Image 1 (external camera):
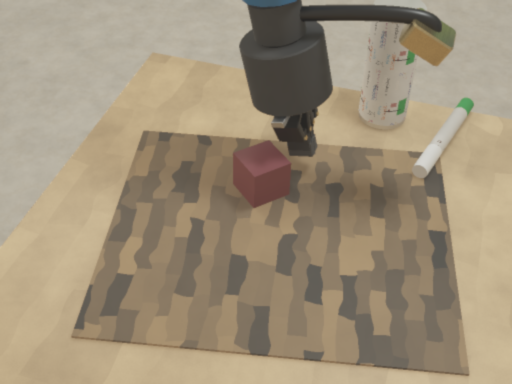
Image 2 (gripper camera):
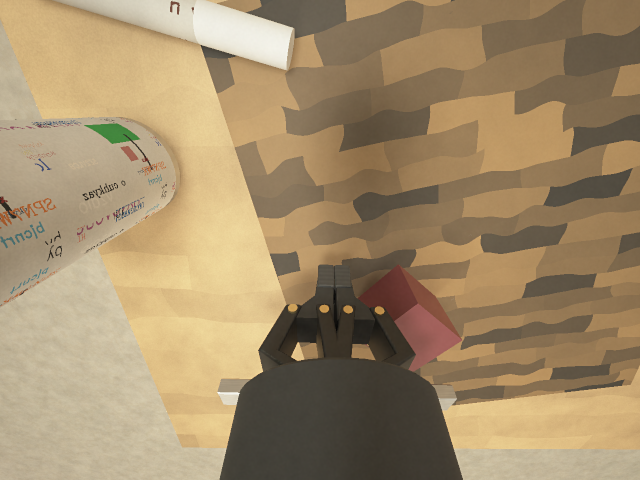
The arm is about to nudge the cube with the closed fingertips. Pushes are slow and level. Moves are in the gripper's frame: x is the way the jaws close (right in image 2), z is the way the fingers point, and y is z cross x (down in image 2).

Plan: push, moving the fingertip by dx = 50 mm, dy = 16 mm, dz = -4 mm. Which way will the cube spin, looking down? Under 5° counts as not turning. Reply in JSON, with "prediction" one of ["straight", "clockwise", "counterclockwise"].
{"prediction": "clockwise"}
